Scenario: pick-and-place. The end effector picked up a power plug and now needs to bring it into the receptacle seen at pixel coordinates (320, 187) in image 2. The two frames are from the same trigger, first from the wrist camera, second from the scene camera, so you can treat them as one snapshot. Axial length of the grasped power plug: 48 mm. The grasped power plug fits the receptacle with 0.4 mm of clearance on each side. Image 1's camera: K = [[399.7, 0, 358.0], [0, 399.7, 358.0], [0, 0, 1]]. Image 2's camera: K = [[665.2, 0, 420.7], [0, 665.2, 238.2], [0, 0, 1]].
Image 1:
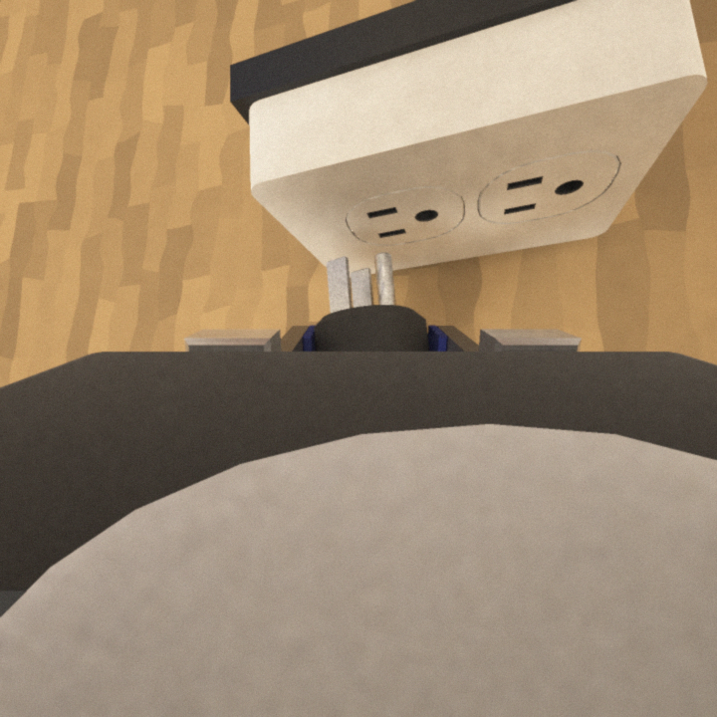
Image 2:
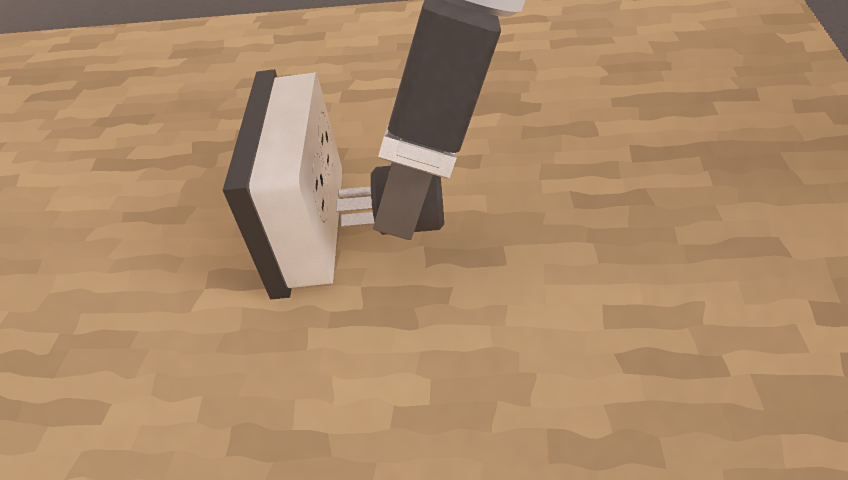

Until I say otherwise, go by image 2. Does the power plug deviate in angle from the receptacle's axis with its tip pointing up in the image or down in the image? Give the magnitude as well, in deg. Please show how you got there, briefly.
Tip at (338, 204)
30 mm back along its center line: (402, 199)
If it were straight, that would be at (402, 197)
The difference has a component of 2.0 px down in the image
At about 2.17 px/mm, that's 2.0 / 2.17 = 0.9 mm
Its tail end leans asin(0.9 / 30) = 2° that way, so its tip points up in the image
Answer: Up, 2°
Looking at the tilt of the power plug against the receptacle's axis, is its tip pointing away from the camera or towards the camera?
Towards
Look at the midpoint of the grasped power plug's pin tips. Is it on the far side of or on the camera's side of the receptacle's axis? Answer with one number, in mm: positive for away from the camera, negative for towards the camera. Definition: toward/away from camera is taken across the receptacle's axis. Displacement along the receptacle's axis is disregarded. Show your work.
Image 2: tip at (338, 204), receptacle at (320, 187)
Image 1: tip at (364, 260), receptacle at (405, 220)
Let g be the gap along the axis, d the offset away from image 2's camera, and s the offset downward in image 2
s ≈ 8.8 mm
In image 2 it looks 7.1 mm out along the axis: 0.98 g + 0.2 d = 7.1
In image 1 it looks -12.5 mm across the axis (right is positive): 0.85 d - 0.53 s = -12.5
Solving: g = 9.1 mm, d = -9.2 mm
Answer: -9.2
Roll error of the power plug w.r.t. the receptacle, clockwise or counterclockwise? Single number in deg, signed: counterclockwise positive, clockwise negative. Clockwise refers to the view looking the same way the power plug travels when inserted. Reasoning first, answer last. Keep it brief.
Across its tip, its midline runs from (338, 219) to (338, 190)
Matched to the receptacle, that would run from (337, 216) to (339, 193)
So it's rolled about 15° counterclockwise
Answer: 15
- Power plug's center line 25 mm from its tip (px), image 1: (372, 346)
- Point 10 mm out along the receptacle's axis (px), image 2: (341, 185)
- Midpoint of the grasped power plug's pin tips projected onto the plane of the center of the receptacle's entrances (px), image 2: (319, 206)
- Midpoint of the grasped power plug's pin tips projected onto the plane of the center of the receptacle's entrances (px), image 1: (362, 230)
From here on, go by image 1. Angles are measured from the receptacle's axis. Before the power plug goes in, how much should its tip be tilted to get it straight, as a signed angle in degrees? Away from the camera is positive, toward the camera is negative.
+3°
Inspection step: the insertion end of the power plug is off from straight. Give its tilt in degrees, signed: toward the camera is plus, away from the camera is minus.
3°
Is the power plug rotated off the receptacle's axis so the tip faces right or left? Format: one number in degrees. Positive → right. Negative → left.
-1
